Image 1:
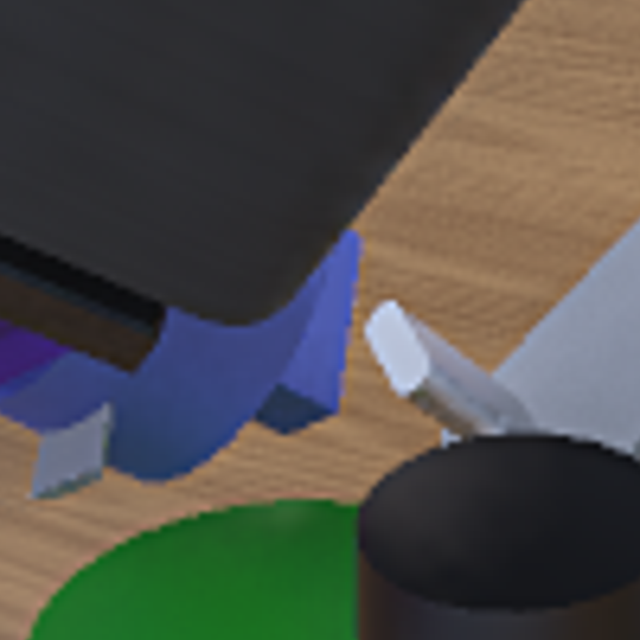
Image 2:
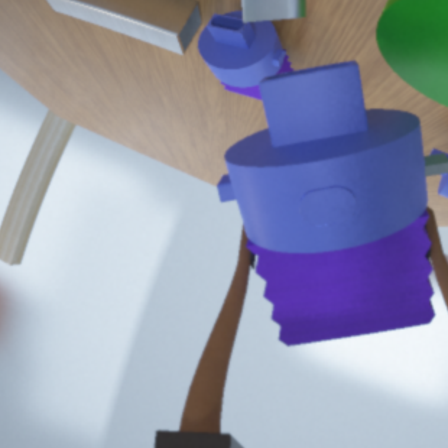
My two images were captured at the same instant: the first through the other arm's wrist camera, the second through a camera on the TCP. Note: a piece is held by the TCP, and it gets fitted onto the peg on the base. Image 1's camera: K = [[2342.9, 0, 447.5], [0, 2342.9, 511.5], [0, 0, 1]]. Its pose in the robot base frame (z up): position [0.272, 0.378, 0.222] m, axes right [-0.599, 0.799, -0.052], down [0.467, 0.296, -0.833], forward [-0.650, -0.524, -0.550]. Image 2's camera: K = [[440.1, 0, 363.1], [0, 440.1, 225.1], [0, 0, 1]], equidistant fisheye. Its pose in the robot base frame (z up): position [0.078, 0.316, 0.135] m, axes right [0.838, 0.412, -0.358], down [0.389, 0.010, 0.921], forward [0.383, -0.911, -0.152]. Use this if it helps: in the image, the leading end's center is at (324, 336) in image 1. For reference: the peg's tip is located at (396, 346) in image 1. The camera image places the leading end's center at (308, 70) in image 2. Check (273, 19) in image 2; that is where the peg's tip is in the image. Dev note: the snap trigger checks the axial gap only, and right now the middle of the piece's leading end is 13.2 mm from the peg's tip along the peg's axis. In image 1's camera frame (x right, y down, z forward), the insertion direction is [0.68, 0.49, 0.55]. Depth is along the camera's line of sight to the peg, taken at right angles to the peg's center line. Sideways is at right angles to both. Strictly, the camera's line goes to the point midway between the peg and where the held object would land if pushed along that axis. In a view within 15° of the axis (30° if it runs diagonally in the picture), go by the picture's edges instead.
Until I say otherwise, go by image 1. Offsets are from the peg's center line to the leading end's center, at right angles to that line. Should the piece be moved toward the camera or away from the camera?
away from the camera
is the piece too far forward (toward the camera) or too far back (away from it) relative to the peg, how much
too far forward, 8 mm
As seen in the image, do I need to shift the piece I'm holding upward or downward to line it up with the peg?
upward
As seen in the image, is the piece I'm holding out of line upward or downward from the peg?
downward
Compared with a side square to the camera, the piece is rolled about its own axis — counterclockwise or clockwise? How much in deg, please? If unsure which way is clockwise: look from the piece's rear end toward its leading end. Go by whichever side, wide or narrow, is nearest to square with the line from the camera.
36° counterclockwise
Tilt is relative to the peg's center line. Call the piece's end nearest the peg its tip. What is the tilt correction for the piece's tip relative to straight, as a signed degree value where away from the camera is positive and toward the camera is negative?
-4°
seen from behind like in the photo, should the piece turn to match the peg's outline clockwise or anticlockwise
anticlockwise
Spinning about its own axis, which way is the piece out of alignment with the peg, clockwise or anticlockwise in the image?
It's out clockwise.
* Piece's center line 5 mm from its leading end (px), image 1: (292, 318)
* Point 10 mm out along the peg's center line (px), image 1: (339, 303)
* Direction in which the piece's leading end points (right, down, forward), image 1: [0.71, 0.37, 0.60]
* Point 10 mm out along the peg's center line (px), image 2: (275, 58)
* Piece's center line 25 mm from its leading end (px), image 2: (326, 162)
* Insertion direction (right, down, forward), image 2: [-0.02, -0.89, -0.46]
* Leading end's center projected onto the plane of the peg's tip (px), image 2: (306, 17)
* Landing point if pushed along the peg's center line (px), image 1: (401, 394)
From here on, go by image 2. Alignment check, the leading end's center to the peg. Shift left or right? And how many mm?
8 mm left
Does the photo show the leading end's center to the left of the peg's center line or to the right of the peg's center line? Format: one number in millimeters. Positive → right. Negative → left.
8
